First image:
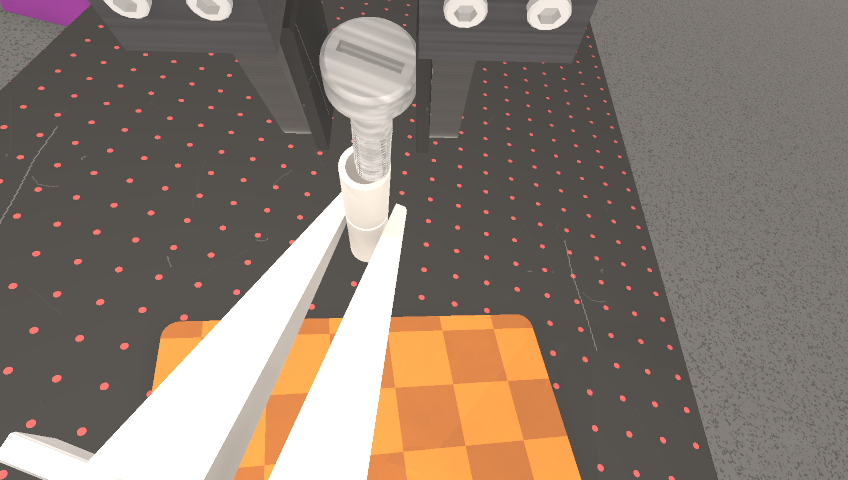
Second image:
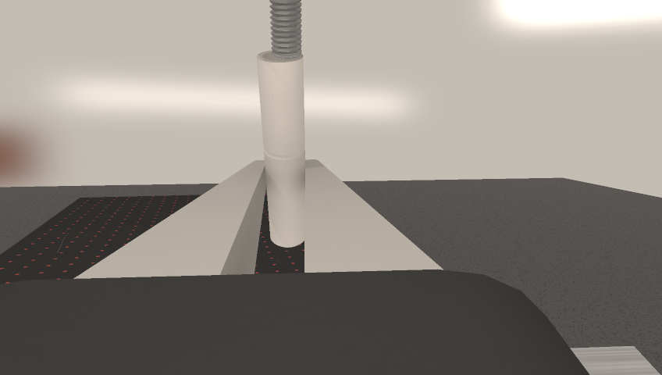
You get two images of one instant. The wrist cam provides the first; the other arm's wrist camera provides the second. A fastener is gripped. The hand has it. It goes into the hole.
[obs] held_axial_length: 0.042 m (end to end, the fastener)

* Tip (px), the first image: (372, 165)
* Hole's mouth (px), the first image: (364, 166)
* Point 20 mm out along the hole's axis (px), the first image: (362, 119)
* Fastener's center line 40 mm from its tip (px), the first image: (370, 63)
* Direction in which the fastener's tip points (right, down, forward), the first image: [-0.08, 0.25, 0.96]
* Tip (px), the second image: (286, 53)
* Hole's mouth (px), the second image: (280, 55)
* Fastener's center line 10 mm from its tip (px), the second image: (285, 13)
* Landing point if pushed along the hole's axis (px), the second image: (286, 55)
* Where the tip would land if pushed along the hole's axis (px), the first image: (372, 166)
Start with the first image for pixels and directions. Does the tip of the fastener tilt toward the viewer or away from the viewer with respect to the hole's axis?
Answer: Away
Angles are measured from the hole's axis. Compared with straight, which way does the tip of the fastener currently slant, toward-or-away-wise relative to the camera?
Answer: Away from the camera
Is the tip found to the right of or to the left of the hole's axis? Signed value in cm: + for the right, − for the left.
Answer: +0.18
